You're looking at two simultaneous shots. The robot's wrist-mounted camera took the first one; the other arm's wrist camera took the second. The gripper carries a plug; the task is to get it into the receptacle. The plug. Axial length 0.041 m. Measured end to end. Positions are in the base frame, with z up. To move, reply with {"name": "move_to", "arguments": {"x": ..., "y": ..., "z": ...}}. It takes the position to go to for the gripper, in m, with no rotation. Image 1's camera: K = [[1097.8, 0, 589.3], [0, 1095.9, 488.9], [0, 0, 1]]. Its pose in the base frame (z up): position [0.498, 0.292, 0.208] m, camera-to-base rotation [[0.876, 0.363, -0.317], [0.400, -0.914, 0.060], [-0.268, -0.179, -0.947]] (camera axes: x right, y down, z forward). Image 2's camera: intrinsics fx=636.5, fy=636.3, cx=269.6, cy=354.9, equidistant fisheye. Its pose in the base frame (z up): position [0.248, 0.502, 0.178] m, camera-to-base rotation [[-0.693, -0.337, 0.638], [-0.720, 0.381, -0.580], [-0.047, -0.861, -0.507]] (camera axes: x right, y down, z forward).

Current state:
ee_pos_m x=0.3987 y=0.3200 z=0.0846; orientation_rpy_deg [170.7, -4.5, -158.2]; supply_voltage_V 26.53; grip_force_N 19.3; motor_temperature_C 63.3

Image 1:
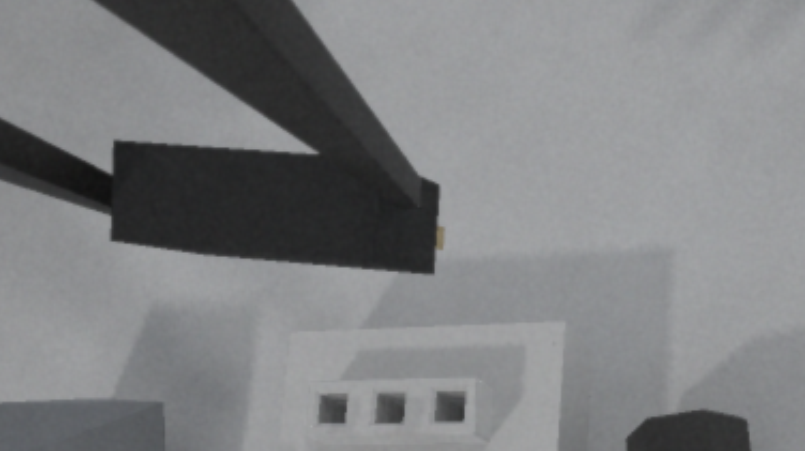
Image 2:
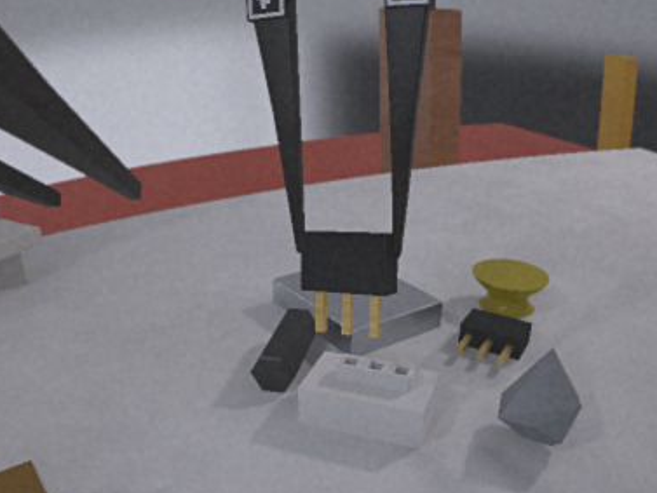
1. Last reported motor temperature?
63.3 C

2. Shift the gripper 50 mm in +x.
{"name": "move_to", "arguments": {"x": 0.4487, "y": 0.3200, "z": 0.0846}}
